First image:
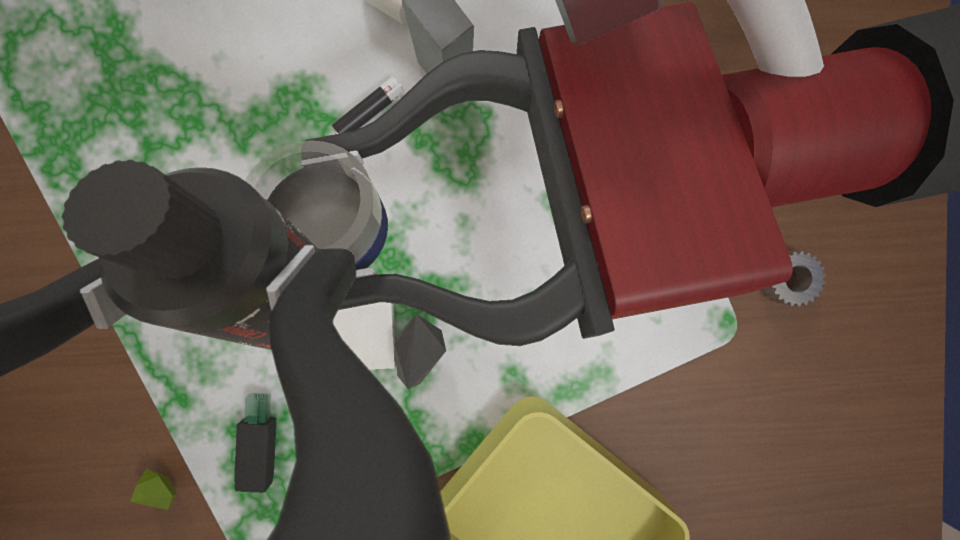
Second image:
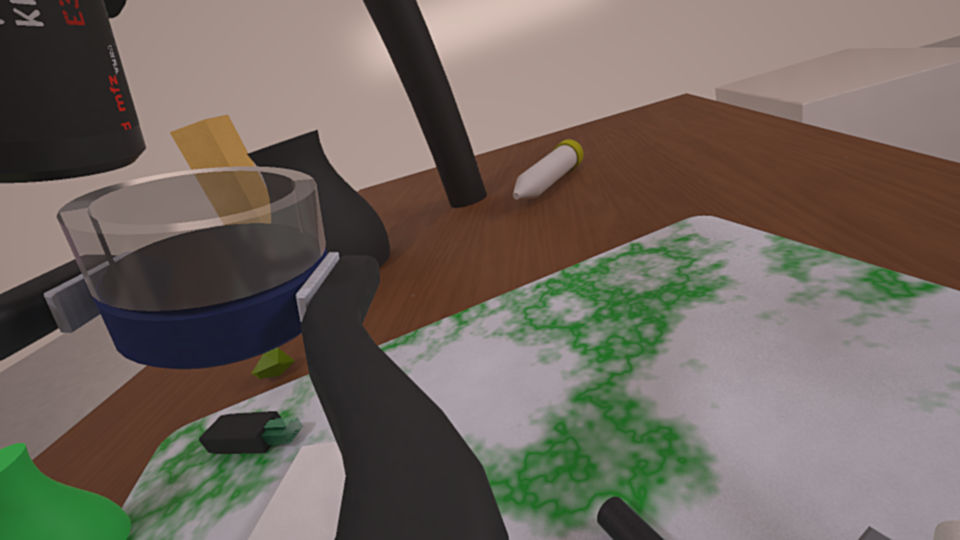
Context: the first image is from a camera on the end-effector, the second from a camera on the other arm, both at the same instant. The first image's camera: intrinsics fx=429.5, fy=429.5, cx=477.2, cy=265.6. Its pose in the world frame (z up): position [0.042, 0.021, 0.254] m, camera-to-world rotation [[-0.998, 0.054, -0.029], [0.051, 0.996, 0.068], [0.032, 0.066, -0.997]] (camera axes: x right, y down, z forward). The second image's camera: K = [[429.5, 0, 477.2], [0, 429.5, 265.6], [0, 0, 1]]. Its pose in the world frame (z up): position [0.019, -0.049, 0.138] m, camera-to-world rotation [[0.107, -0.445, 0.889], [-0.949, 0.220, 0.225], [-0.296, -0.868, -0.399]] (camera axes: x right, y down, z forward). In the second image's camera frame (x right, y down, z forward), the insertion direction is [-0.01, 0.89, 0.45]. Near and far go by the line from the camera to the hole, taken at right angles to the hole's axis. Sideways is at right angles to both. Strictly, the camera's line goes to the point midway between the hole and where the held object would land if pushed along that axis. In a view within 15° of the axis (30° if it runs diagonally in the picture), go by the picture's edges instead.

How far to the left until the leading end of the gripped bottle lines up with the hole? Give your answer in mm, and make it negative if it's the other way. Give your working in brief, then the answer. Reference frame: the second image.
Leading end at (55, 164), hole at (201, 192)
Gap along the axis ≈ 3.3 mm
Pushed straight in, it lands at (63, 183)
Its miss has a component of 128.8 px to the left
Scale that way ≈ 7.16 px/mm
Offset = 128.8 / 7.16 = 18.0 mm
So: -18.0
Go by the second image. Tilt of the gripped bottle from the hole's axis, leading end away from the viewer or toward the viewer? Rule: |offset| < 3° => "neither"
neither
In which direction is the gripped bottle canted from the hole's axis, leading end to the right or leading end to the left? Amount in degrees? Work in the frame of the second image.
1° left
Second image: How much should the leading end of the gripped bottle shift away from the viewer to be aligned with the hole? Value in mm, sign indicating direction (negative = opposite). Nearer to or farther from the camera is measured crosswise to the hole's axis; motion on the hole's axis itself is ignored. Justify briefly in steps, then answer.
The second image: leading end at (55, 164), hole at (201, 192)
The first image: leading end at (290, 297), hole at (305, 200)
Let g be the gap along the axis, d the offset away from the second image's camera, and s the offset to the right in the second image
s ≈ -18.0 mm
In the second image it looks 8.0 mm out along the axis: 0.97 g + 0.25 d + 0.03 s = 8.0
In the first image it looks -19.2 mm across the axis (right is positive): -1.0 d - 0.08 s = -19.2
Solving: g = 3.5 mm, d = 20.6 mm
So: -20.6
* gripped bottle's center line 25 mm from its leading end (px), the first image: (238, 269)
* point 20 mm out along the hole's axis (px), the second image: (164, 62)
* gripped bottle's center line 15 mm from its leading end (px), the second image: (18, 70)
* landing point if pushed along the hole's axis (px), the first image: (295, 299)
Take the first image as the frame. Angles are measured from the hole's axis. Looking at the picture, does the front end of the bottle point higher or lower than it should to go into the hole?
lower
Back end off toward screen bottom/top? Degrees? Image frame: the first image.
Toward screen top, 2°
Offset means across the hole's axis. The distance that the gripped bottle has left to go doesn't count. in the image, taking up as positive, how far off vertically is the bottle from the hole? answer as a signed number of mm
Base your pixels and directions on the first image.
-27.4 mm
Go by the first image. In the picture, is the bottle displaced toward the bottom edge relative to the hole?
Yes
